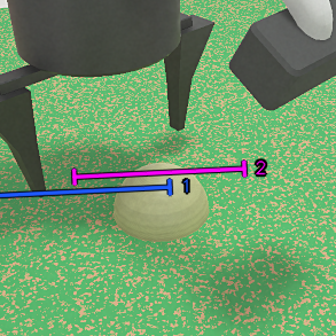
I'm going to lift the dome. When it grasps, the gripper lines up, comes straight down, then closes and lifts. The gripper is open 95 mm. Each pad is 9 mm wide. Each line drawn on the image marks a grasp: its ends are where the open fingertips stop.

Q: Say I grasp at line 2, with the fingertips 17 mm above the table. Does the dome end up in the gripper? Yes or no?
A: No
